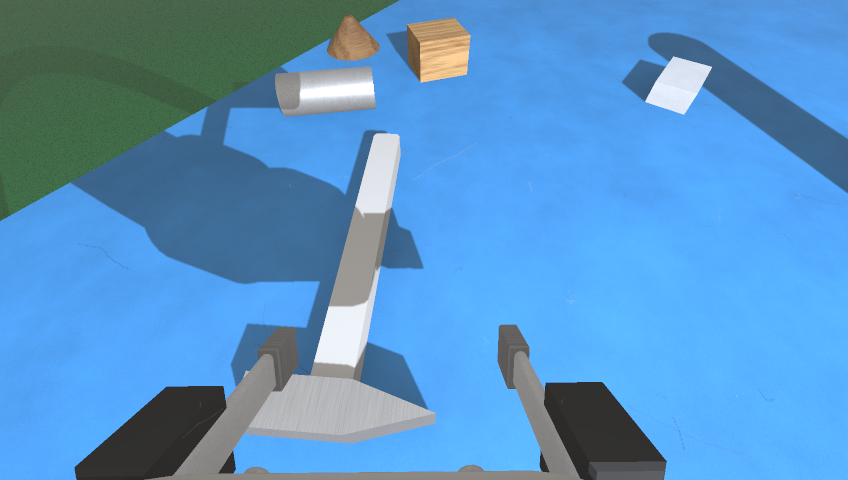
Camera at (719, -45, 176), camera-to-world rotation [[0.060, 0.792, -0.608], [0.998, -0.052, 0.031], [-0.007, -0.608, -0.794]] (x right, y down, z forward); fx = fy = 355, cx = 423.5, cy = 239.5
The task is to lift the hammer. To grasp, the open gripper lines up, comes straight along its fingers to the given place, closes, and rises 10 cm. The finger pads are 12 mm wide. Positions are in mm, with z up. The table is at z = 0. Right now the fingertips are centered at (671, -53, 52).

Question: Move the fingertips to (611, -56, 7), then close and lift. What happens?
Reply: It's held firmly, and lifts cleanly.

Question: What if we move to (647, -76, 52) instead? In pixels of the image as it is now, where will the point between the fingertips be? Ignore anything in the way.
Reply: (338, 291)

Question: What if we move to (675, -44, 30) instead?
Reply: (422, 375)

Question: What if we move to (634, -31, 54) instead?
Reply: (446, 256)
